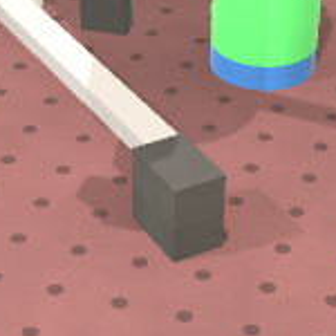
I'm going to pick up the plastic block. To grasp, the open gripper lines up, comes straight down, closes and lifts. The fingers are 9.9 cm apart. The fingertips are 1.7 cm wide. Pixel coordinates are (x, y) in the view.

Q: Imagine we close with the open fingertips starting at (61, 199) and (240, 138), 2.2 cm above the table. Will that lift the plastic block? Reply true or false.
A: true
